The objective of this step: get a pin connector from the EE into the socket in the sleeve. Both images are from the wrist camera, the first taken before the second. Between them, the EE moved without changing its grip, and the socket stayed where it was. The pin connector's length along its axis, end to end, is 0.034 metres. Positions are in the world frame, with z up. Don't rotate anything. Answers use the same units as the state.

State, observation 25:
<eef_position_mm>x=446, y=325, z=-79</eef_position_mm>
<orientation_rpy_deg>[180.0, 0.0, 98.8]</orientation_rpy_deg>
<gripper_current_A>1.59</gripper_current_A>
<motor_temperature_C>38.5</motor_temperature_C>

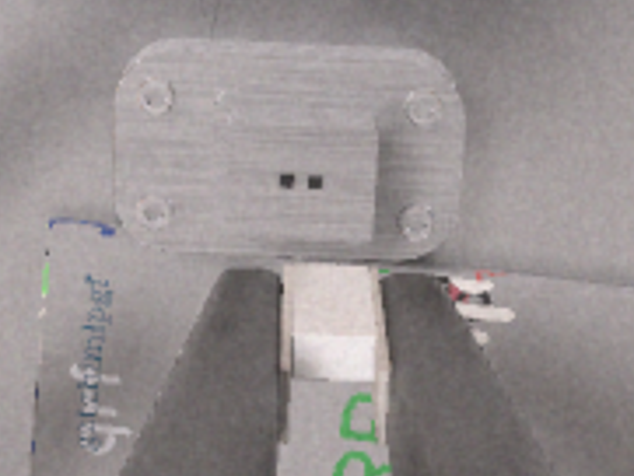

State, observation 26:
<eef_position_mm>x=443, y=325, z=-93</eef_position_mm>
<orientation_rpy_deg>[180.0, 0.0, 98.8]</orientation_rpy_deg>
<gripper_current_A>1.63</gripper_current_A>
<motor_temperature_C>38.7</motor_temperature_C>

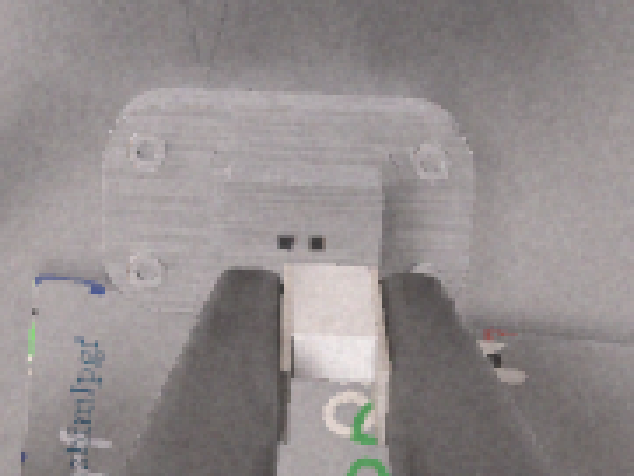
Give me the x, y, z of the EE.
x=443, y=325, z=-93
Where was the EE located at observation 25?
x=446, y=325, z=-79
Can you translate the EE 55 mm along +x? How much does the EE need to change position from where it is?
x=55, y=0, z=0
